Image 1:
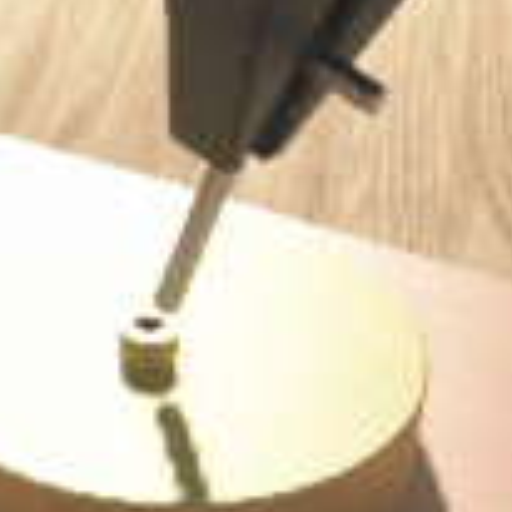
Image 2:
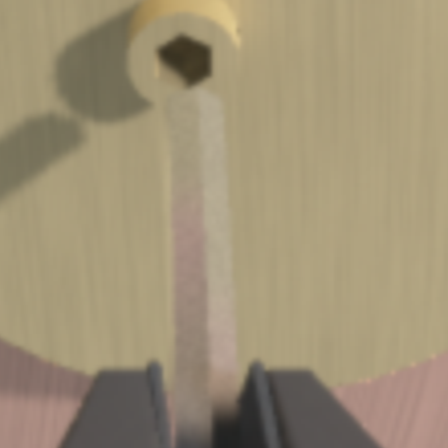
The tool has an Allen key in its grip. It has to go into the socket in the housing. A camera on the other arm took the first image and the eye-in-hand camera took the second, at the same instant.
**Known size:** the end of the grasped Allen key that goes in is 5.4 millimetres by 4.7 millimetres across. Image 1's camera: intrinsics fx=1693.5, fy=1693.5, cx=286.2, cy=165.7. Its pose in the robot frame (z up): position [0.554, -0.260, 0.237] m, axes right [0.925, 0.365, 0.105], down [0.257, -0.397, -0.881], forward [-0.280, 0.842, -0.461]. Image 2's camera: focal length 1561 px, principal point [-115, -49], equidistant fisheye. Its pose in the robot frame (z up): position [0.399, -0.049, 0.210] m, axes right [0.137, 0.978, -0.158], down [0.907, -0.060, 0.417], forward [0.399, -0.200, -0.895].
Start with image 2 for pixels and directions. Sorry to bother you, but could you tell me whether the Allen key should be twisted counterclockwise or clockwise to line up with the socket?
Counterclockwise
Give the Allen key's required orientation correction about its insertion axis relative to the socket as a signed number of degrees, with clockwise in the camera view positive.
-11°
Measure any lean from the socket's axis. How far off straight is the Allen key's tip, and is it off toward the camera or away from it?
15°, toward the camera
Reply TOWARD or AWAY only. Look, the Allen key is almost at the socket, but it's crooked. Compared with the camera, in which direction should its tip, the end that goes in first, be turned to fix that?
AWAY
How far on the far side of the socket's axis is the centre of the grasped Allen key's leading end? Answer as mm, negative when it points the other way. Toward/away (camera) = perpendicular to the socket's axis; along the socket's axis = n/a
2
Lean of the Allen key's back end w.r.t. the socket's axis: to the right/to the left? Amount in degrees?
right, 1°
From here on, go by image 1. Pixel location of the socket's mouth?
[149, 323]
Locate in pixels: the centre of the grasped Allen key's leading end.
[165, 306]
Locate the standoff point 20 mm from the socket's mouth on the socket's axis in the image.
[157, 214]
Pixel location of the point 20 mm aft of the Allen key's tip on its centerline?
[206, 207]
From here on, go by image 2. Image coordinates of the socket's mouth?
[183, 62]
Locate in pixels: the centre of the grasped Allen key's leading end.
[192, 105]
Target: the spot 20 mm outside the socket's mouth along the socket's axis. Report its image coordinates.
[185, 188]
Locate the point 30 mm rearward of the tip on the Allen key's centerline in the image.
[203, 397]
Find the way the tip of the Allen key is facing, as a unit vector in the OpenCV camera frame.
[0.11, -0.64, 0.76]
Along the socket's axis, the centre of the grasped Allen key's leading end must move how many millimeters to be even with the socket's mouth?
4 mm
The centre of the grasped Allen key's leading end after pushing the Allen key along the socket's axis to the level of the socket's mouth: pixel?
[191, 84]
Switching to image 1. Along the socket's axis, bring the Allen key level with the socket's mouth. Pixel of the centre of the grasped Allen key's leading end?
[163, 325]
